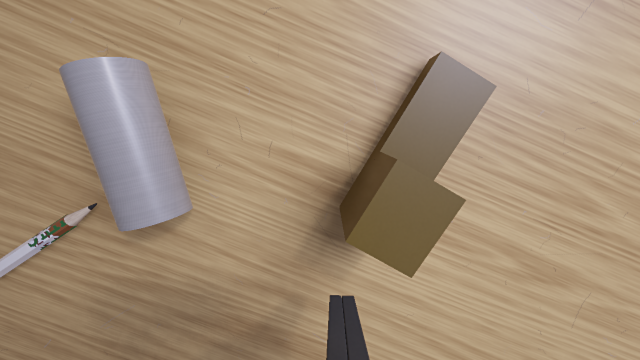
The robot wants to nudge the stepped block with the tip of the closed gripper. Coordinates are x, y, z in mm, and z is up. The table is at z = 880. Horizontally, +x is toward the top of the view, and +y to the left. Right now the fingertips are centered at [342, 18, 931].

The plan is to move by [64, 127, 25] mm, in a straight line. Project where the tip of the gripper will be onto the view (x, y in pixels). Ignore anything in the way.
[0, 192]

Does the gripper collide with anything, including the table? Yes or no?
No

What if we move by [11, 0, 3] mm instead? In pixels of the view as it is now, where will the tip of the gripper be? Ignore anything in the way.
[341, 291]

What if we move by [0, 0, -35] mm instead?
[338, 271]

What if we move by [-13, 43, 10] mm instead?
[249, 345]

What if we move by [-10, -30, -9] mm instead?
[397, 314]

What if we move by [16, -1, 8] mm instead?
[345, 287]

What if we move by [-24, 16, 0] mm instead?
[309, 349]
